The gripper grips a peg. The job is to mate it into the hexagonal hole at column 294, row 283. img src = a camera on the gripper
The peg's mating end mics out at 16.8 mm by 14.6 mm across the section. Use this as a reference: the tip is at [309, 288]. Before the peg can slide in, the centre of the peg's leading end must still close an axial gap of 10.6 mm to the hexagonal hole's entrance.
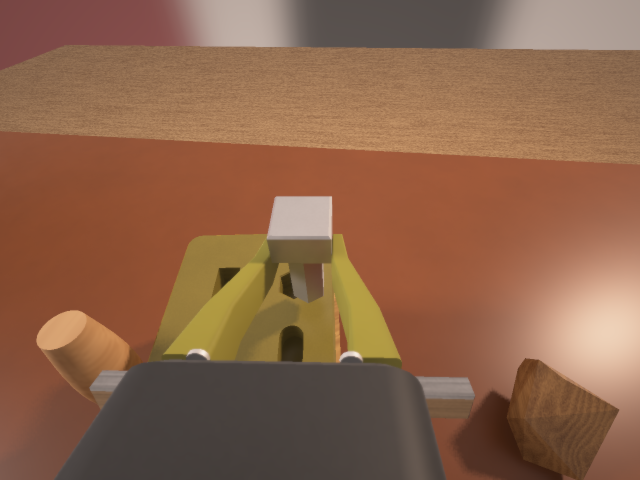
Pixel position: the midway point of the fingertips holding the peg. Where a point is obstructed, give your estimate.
[305, 247]
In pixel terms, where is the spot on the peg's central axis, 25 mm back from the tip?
[305, 257]
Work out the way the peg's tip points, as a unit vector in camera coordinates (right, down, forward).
[0.03, 0.67, 0.74]
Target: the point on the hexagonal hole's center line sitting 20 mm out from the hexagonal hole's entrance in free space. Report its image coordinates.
[290, 261]
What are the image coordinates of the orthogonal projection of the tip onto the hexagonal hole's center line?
[292, 272]
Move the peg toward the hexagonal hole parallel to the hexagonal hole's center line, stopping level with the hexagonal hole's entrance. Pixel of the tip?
[310, 299]
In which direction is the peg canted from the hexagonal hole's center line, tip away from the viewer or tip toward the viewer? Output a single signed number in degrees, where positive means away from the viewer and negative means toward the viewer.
-1
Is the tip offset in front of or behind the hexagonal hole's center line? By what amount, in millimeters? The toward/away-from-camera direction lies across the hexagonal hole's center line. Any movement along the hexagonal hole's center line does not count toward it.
11.6 mm in front
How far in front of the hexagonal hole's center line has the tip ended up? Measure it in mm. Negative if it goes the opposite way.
11.6
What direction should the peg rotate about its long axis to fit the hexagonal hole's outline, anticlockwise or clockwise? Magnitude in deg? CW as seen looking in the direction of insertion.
2° anticlockwise
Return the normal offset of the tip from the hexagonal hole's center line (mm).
13.6
